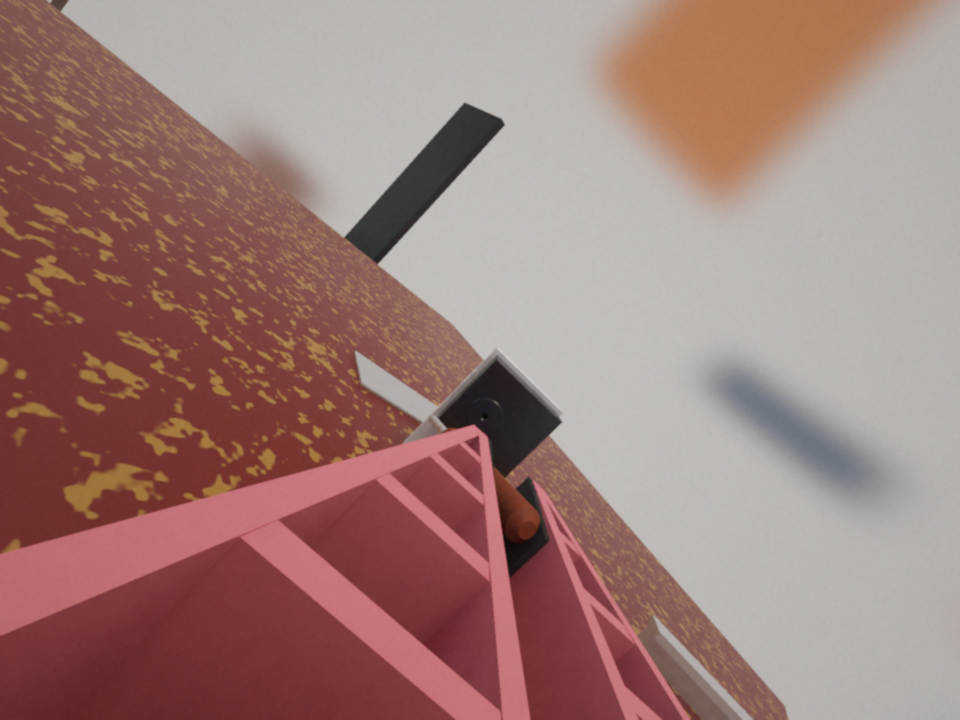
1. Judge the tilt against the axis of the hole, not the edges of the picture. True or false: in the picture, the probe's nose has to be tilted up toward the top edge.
False
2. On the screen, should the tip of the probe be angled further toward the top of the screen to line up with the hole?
No
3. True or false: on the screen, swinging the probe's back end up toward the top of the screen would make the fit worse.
False
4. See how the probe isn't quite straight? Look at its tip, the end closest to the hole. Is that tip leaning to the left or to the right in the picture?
Left
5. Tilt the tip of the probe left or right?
Right
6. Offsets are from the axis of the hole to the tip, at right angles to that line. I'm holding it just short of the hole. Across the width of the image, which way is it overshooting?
To the left.
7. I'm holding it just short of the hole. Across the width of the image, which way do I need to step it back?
To the right.
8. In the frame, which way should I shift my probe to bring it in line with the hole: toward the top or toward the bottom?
bottom
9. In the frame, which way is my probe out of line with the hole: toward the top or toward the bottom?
top
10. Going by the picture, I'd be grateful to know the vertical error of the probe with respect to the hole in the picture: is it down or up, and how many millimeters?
Up, 15.2 mm
